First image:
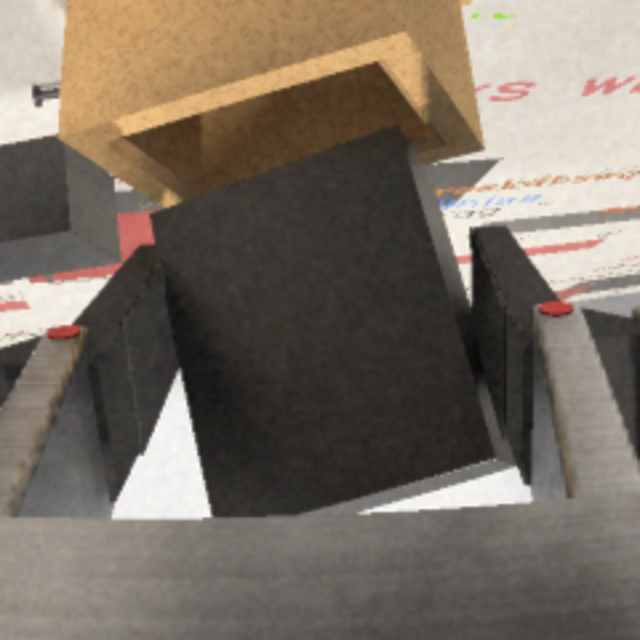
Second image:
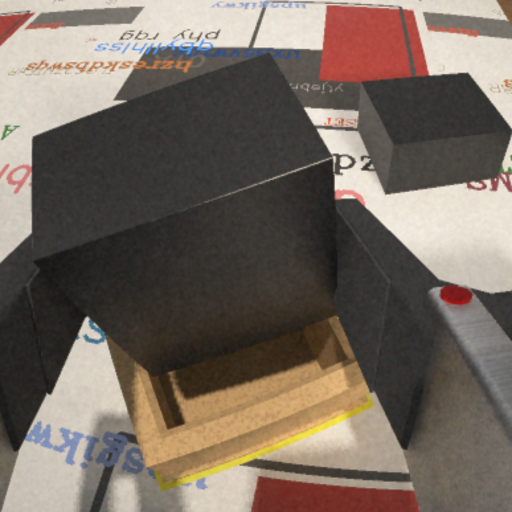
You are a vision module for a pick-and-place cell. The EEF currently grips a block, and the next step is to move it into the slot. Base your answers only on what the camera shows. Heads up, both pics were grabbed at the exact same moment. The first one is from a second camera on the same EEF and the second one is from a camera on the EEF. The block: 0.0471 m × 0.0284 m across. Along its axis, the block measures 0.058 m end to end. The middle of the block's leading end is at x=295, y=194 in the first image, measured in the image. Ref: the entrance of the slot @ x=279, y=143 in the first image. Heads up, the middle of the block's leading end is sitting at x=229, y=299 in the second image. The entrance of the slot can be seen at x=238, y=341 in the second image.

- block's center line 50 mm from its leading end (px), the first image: x=363, y=458
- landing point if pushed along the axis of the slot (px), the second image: x=230, y=307

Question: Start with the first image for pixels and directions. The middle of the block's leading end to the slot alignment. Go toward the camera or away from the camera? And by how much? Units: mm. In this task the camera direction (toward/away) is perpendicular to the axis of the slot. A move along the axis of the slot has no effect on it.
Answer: toward, 9.5 mm

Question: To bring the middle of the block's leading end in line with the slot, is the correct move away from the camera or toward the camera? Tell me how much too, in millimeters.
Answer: toward, 9.5 mm

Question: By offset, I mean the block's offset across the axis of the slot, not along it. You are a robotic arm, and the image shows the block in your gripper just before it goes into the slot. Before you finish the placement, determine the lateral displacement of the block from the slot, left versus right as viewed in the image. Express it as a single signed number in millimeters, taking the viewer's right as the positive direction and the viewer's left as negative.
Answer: +2.4 mm
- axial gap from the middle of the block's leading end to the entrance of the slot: 5.9 mm

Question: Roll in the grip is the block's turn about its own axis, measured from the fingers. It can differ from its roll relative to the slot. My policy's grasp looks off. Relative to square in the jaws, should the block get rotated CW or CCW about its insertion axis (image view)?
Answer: CW

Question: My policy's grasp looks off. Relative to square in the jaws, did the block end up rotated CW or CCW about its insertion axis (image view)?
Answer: CCW

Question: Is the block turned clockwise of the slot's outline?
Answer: Yes.

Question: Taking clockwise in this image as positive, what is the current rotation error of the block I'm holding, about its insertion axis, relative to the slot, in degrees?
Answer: +5°
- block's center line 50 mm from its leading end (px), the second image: x=174, y=175
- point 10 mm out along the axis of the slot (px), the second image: x=237, y=328

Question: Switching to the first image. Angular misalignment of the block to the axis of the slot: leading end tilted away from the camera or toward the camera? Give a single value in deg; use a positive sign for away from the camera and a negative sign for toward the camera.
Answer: -2
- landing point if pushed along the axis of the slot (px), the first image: x=294, y=166

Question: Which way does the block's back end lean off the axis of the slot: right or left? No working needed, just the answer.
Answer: right

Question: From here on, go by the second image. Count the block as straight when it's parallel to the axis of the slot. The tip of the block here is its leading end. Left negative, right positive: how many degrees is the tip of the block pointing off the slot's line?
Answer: 9°

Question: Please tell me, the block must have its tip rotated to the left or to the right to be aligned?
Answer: To the left.
